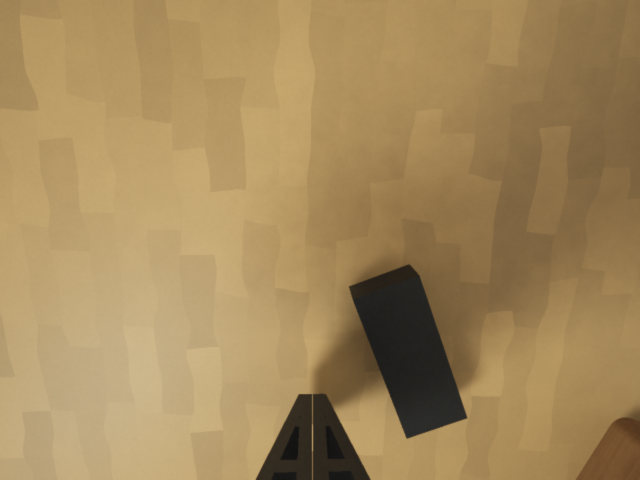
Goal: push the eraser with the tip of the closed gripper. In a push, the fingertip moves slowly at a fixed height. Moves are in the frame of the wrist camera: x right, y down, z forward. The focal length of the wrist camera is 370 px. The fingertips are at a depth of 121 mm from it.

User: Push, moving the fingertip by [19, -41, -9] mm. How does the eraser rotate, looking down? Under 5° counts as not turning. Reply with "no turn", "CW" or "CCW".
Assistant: CW

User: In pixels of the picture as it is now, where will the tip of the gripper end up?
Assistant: [374, 292]

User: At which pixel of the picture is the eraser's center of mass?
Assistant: [408, 352]

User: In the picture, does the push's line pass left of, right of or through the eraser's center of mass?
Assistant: Left of it
